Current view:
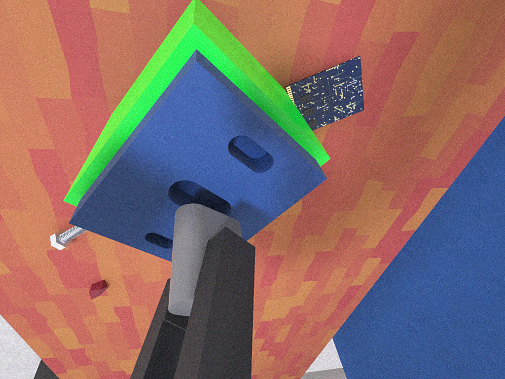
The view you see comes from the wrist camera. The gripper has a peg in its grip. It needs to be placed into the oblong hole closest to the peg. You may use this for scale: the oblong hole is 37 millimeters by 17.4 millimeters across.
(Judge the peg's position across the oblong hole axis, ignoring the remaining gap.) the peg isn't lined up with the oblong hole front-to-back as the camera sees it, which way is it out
back, away from the camera
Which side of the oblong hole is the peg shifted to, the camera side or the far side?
The far side, 3.2 mm.
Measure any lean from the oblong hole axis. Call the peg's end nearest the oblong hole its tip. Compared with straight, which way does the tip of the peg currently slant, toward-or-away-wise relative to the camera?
Toward the camera
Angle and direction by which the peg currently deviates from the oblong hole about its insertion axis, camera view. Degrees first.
3° counterclockwise
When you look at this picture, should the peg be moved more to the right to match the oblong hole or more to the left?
left
